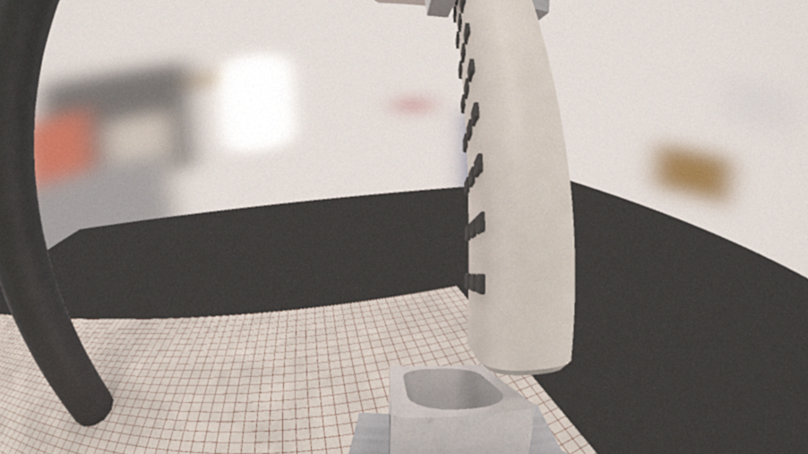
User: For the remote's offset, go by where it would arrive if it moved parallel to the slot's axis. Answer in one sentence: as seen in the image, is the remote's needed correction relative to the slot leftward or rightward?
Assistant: Its needed correction is leftward.
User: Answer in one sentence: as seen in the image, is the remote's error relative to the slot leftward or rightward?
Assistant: Its error is rightward.
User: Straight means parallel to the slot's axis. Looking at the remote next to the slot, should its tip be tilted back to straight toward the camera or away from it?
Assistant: Its tip should be tilted back toward the camera.
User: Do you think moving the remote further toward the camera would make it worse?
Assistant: Yes
